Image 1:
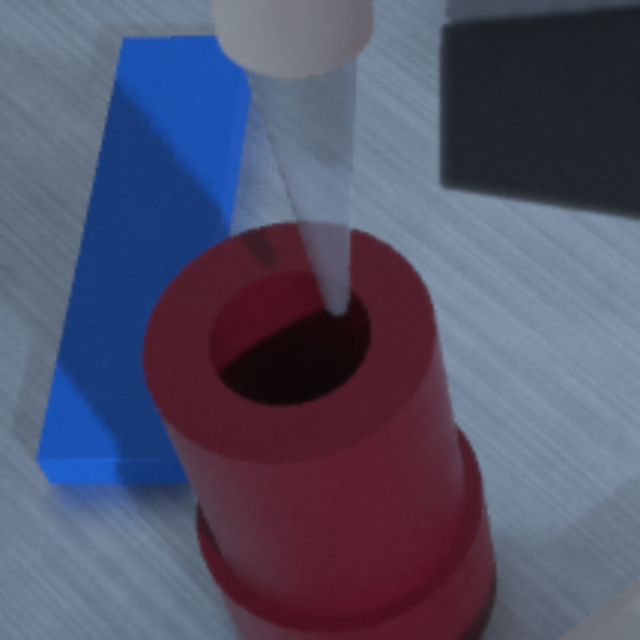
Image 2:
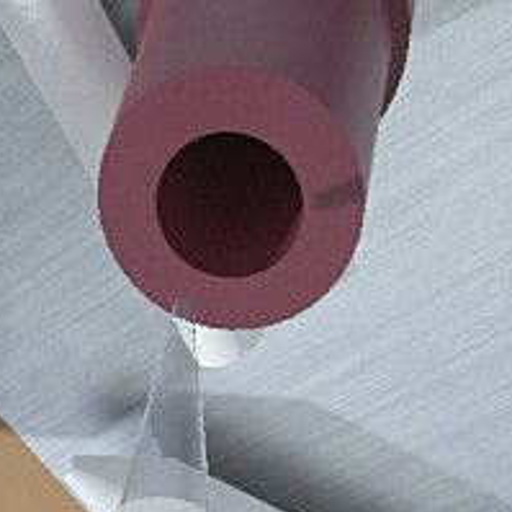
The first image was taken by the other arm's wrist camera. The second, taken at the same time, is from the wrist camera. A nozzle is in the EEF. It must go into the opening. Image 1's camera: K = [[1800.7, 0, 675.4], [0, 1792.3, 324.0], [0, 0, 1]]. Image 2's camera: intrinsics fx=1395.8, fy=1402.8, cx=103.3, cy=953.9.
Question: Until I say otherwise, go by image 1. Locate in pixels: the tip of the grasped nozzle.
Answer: (337, 307)
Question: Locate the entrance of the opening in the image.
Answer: (290, 337)
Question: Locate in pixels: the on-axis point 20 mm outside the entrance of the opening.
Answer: (253, 215)
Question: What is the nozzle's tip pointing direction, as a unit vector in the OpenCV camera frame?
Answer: [-0.05, 0.64, 0.77]
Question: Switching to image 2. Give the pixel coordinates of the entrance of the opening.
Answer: (228, 208)
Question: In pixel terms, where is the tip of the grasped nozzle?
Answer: (183, 304)
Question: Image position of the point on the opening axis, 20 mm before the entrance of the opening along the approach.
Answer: (200, 324)
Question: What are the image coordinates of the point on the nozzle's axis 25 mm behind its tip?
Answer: (168, 473)
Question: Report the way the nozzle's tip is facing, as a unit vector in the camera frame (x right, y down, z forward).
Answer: [0.09, -0.88, 0.47]
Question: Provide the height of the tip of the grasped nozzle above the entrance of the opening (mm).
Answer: 8.9 mm
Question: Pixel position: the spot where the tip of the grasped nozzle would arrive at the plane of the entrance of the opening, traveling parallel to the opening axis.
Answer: (196, 255)
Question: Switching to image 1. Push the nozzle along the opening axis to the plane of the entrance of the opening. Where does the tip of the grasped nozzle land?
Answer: (350, 357)
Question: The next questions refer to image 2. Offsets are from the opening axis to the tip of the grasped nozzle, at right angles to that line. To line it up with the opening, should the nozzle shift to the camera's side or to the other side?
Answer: the camera's side
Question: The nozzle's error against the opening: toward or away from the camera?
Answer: Away
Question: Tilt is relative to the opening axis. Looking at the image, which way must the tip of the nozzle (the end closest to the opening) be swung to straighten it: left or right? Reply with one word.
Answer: right
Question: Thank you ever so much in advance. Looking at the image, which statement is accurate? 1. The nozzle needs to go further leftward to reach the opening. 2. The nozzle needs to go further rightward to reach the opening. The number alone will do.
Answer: 2
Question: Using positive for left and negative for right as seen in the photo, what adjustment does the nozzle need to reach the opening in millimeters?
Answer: -2.1 mm
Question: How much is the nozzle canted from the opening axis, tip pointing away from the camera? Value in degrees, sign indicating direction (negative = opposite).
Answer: -2.0
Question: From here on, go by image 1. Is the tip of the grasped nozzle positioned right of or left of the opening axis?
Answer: right
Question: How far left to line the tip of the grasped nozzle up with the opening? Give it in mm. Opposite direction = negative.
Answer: 5.0
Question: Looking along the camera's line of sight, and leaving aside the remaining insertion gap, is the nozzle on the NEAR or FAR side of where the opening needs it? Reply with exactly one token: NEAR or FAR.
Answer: NEAR
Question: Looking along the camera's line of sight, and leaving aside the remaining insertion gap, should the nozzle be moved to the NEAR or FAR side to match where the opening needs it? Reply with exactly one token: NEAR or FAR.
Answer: FAR
